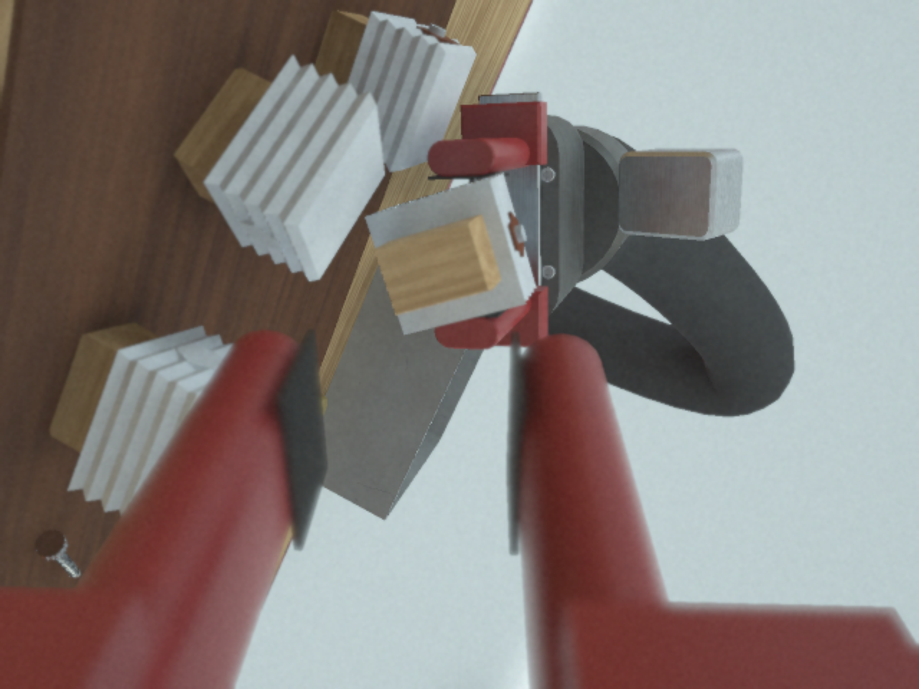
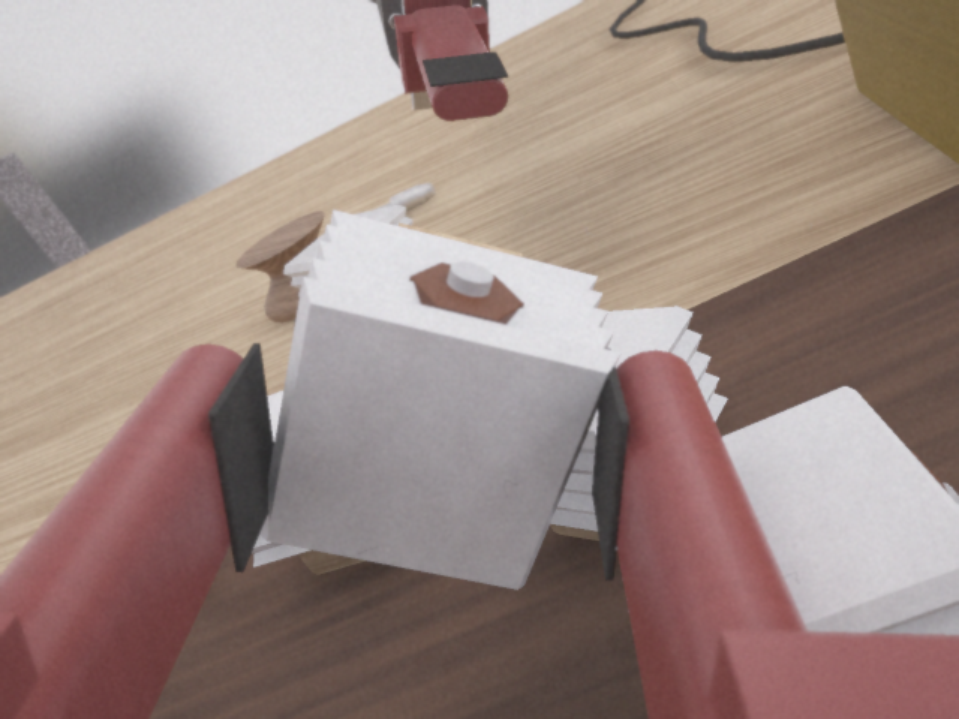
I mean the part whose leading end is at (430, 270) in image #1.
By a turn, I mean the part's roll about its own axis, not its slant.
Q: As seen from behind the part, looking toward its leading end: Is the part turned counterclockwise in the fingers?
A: No

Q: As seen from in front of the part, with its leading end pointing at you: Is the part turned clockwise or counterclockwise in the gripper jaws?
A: Counterclockwise

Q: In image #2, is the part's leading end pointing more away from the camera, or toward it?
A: Away

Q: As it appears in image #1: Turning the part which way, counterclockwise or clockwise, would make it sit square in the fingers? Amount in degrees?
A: Clockwise, 15°

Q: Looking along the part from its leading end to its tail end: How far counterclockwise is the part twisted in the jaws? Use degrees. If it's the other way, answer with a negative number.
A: 15
